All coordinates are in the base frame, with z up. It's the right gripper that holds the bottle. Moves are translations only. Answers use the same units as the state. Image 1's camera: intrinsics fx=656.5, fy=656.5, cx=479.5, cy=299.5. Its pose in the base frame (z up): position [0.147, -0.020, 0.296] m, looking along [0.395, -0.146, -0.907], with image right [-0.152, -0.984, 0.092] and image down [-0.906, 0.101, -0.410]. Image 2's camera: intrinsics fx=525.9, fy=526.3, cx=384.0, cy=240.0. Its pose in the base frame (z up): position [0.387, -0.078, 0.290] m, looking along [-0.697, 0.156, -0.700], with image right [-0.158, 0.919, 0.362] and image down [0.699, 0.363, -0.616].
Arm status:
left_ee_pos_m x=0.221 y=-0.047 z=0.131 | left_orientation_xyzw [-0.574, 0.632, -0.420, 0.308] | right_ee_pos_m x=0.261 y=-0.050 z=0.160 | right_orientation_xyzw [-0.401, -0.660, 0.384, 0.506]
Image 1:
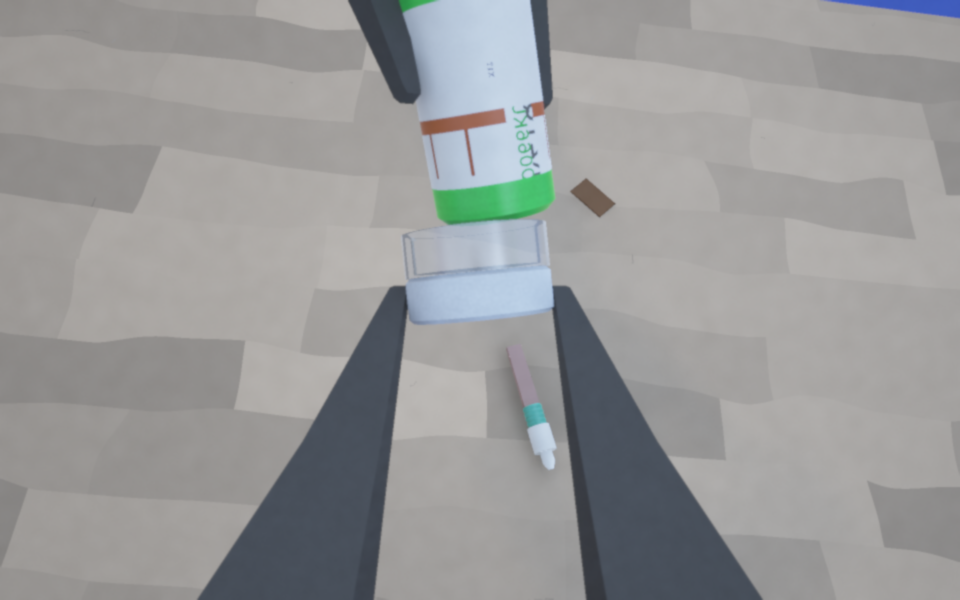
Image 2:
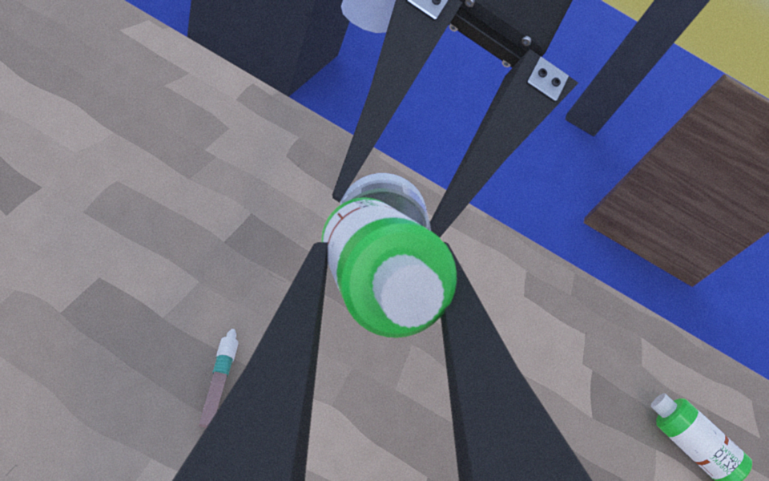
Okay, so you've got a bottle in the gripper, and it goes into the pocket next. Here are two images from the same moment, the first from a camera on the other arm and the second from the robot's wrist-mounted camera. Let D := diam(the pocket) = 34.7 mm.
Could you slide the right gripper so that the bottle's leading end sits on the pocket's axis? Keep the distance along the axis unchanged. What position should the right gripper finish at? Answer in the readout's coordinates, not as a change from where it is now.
x=0.260 y=-0.042 z=0.163
